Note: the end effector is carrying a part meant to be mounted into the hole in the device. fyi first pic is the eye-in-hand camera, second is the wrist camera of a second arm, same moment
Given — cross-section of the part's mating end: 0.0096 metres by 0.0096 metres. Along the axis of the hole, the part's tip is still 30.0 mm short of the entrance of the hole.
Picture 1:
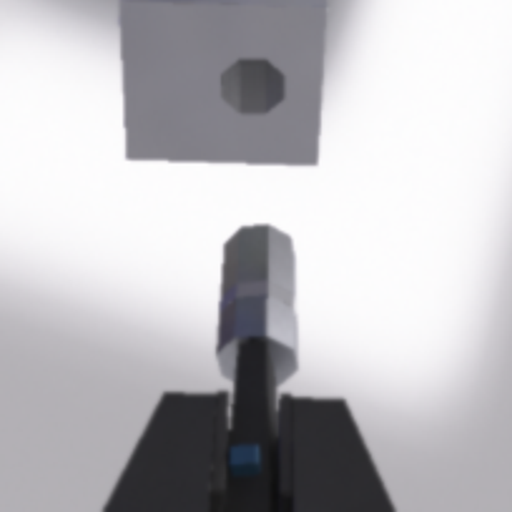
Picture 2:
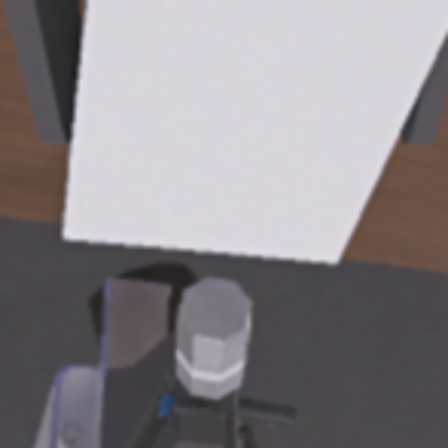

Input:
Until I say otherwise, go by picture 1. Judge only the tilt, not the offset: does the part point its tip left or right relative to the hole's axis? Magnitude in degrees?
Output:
0.0°
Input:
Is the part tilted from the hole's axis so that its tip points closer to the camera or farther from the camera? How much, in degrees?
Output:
6.7° closer
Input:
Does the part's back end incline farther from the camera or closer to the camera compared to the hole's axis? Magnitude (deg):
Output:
6.7° farther
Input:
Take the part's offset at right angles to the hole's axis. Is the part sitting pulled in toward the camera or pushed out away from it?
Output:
Pushed out away from the camera, 6.4 mm.
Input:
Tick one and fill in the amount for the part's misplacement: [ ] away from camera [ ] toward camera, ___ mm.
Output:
Away from camera, 6.4 mm
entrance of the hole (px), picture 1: [252, 86]
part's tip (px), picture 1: [260, 247]
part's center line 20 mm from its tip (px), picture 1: [257, 375]
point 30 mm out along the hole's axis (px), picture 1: [248, 209]
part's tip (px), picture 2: [215, 308]
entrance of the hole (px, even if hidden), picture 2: [201, 165]
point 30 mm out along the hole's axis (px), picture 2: [168, 293]
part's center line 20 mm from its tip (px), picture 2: [210, 372]
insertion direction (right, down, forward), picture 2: [0.17, -0.42, -0.89]
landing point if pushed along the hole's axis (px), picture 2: [257, 183]
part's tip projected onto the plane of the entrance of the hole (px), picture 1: [262, 120]
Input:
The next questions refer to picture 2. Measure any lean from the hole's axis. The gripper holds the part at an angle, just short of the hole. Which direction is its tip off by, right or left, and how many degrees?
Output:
Left, 6.5 degrees
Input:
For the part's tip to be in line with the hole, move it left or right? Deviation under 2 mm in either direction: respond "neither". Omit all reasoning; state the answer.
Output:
left
